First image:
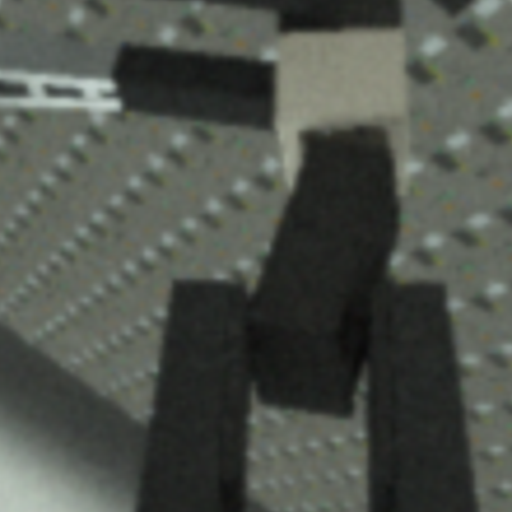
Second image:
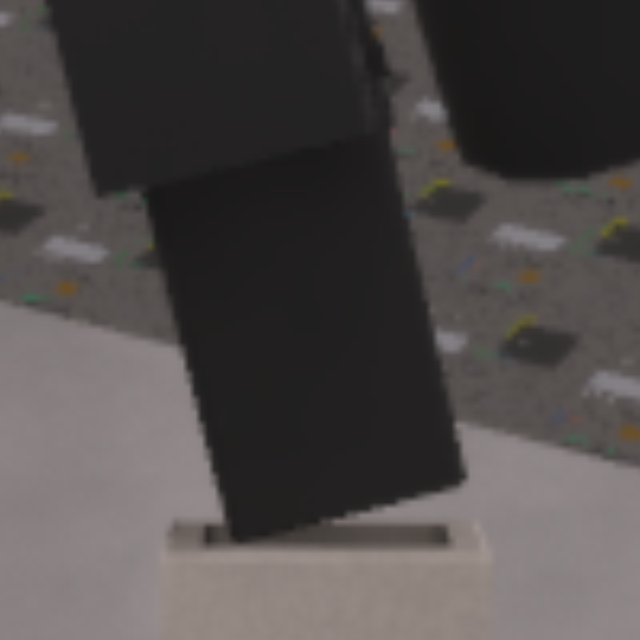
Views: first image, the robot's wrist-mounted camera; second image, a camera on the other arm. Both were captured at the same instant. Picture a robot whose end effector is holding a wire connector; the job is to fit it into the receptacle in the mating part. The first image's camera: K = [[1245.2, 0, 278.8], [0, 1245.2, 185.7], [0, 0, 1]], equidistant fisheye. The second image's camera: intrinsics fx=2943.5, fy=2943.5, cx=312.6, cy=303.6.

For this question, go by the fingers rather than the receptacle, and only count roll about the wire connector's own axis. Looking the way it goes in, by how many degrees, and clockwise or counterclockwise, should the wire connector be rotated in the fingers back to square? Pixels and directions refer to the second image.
It should be rotated 8° clockwise back to square.

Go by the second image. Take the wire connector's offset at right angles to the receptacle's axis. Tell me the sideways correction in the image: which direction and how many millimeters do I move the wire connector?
Left, 1.0 mm

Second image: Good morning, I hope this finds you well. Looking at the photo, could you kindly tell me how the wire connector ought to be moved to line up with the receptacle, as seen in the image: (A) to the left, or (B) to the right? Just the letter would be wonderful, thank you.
A

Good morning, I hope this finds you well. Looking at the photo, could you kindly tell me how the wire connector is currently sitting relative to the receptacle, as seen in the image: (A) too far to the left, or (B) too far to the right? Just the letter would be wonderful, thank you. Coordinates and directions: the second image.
B

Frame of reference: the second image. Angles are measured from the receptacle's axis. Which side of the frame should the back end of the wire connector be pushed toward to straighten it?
Right

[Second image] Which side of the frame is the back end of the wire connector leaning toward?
Left

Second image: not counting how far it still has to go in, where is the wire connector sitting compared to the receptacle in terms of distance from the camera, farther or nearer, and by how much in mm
farther, 1.3 mm

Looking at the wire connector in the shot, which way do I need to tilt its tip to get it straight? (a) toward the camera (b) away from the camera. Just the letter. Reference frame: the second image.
a

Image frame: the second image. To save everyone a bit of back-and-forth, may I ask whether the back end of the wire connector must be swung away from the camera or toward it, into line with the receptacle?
Away

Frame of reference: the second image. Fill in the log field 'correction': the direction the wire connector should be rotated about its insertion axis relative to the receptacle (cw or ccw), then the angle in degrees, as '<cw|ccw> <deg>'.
cw 5

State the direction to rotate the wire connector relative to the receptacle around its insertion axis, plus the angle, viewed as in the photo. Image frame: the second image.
clockwise, 5°

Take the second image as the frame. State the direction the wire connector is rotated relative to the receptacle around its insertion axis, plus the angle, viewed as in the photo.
counterclockwise, 5°
